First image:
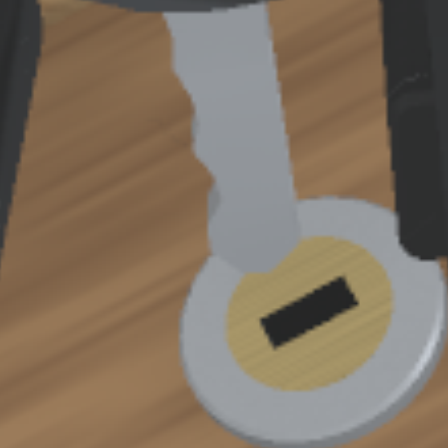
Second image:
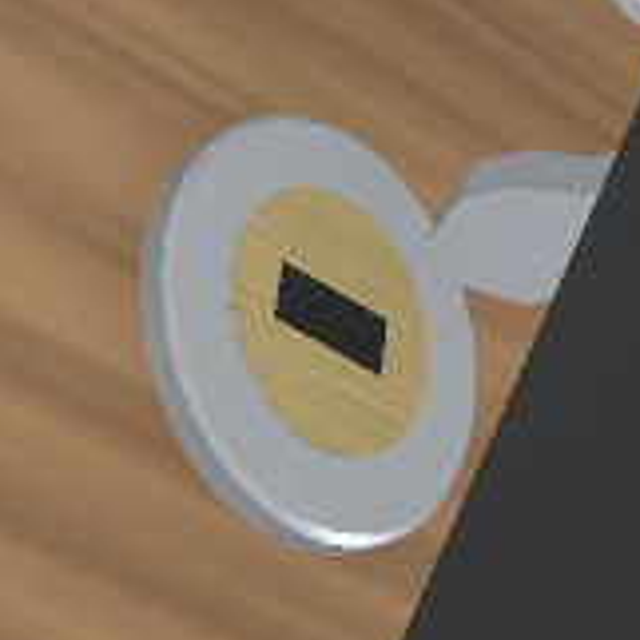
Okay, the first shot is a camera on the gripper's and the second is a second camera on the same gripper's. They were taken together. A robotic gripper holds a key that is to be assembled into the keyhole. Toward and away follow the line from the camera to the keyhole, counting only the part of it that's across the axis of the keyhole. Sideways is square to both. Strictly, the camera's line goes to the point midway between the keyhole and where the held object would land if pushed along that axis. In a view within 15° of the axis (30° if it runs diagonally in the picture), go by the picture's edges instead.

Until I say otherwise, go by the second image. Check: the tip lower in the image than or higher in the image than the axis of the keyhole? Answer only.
Higher
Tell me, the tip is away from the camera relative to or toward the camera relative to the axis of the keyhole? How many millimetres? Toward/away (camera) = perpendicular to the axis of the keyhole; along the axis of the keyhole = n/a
Toward, 1 mm
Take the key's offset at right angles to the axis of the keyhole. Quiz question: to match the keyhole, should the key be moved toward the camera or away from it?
Away from it
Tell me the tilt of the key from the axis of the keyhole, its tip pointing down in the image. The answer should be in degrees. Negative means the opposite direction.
-7
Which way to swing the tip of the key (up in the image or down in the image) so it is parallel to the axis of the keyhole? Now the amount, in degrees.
Down, 7°
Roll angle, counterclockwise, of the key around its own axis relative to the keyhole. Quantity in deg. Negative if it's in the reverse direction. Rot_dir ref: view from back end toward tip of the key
-20
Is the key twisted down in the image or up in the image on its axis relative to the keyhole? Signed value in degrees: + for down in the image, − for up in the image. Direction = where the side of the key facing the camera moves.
-20
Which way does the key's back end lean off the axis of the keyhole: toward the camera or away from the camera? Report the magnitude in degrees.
Away, 9°
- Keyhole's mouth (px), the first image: (308, 312)
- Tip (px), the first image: (256, 258)
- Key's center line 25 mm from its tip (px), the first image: (214, 18)
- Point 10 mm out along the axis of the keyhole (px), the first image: (269, 241)
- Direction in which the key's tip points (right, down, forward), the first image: [0.06, 0.68, 0.73]
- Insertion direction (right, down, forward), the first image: [0.24, 0.60, 0.77]
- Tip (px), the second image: (441, 244)
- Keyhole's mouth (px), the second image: (331, 318)
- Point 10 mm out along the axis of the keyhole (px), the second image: (485, 253)
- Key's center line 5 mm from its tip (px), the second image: (537, 220)
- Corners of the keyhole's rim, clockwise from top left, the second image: (282, 259), (387, 319), (381, 377), (273, 317)
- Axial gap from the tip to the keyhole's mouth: 9 mm
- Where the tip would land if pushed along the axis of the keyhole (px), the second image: (311, 300)
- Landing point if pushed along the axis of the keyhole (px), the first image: (290, 318)
